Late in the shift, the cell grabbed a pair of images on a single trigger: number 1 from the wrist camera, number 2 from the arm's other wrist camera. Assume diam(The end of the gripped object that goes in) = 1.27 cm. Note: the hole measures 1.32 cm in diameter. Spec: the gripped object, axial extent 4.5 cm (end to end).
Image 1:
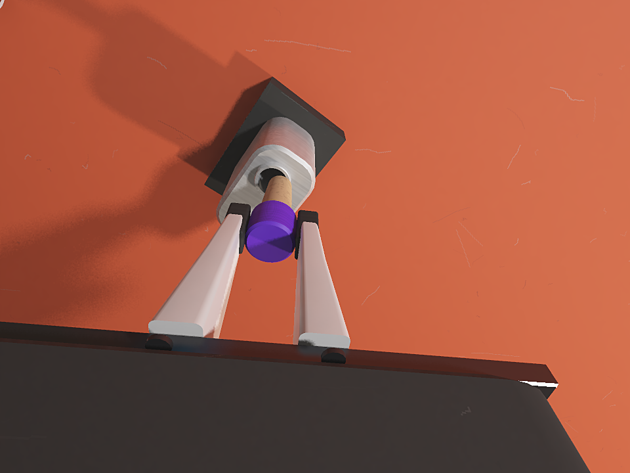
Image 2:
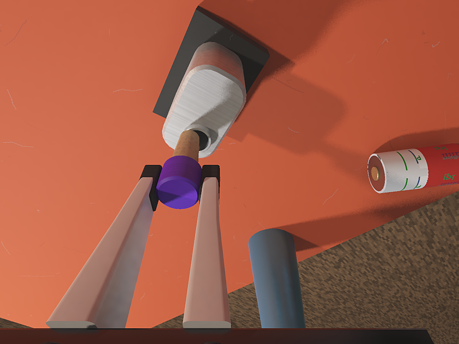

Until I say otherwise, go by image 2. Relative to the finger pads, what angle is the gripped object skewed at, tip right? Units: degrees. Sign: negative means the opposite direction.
-0.7
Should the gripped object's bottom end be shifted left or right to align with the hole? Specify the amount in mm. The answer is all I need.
3.8 mm right
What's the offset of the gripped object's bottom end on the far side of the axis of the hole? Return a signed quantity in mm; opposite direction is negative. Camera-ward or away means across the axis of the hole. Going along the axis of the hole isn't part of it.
-0.6
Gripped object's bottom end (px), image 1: x=280, y=186
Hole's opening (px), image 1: x=272, y=182
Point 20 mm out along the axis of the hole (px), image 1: x=267, y=203
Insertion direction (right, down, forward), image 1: [-0.01, -0.54, 0.84]
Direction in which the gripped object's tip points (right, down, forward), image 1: [0.00, -0.56, 0.83]
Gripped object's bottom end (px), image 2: x=189, y=138
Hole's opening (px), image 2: x=196, y=140
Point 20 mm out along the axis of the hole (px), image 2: x=192, y=163
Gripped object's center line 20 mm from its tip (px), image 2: x=185, y=160
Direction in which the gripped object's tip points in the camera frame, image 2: [-0.01, -0.60, 0.80]
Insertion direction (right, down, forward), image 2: [0.00, -0.62, 0.78]
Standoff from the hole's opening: 0.3 mm
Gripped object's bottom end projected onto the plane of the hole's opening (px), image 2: x=189, y=138
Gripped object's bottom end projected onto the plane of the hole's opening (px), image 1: x=280, y=186
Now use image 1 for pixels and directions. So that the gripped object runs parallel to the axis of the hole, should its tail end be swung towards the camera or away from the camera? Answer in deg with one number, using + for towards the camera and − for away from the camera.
1.3
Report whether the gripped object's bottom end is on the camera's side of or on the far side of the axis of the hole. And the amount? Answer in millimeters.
1.2 mm to the far side
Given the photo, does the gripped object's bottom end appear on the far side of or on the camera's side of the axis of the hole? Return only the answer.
Far side
